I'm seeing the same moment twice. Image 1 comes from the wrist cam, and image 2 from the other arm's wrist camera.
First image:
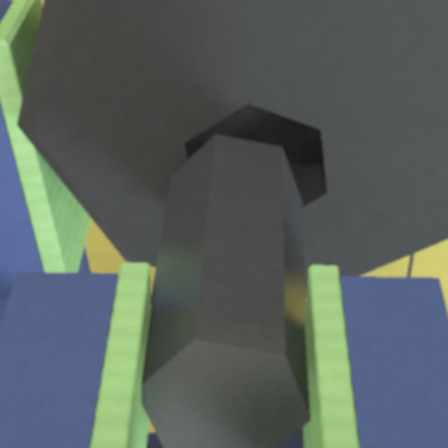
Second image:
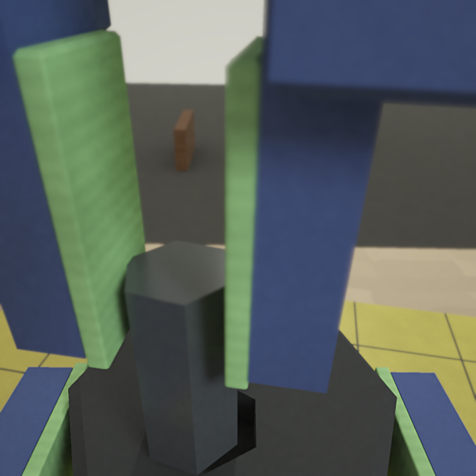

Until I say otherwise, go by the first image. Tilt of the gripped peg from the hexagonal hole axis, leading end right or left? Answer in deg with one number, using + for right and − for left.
1
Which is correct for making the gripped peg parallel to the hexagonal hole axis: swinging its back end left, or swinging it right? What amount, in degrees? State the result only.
Right, 1°
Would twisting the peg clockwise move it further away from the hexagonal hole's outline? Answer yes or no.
No
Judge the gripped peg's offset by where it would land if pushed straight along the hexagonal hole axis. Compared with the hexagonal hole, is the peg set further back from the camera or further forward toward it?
Further back
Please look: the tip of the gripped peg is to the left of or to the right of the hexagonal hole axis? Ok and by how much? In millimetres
Left, 2.1 mm
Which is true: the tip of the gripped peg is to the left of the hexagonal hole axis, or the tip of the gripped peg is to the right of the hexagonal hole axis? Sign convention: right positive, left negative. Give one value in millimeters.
-2.1
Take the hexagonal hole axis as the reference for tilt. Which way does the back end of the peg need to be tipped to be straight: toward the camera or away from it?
The back end needs to be tipped away from the camera.
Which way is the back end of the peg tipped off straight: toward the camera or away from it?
The back end is tipped toward the camera.
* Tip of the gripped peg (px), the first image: [236, 188]
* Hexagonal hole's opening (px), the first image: [256, 168]
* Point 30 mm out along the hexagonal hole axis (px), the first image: [259, 418]
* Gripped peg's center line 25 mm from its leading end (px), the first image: [225, 378]
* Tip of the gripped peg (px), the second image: [192, 429]
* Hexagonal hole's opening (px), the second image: [209, 420]
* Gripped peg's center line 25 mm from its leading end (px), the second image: [181, 287]
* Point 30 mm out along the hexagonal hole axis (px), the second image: [204, 252]
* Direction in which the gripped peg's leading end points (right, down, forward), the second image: [0.00, 0.88, 0.47]
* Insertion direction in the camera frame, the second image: [-0.02, 0.86, 0.51]
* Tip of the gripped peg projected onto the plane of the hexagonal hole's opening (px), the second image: [192, 432]
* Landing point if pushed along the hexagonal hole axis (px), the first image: [236, 185]
